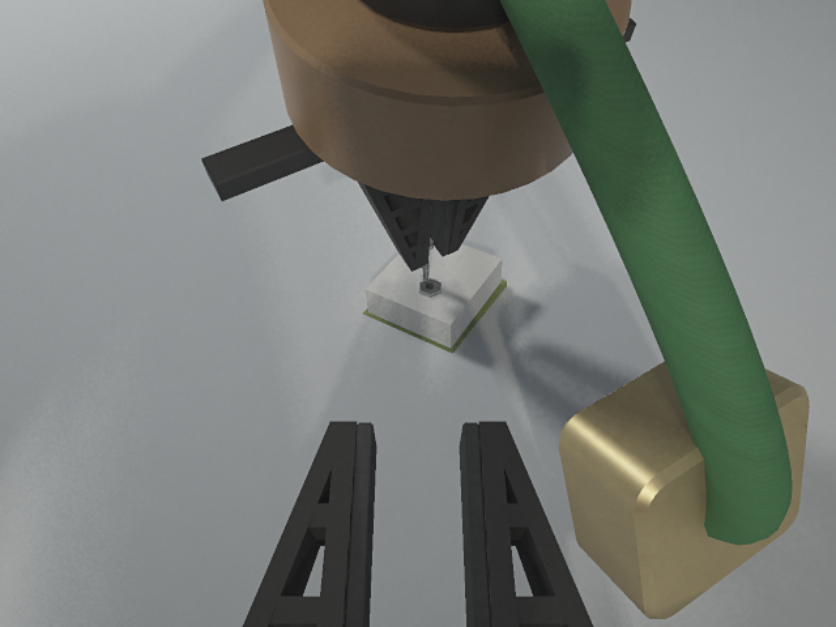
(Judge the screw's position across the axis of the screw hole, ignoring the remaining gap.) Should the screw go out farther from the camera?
No

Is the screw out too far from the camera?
Yes

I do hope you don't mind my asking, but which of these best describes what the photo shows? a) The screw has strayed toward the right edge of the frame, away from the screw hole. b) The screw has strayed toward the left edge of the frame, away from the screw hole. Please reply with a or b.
b

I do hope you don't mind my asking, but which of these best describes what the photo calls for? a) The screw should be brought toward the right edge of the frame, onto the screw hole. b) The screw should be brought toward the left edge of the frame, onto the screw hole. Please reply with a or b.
a

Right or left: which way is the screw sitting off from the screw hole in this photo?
left
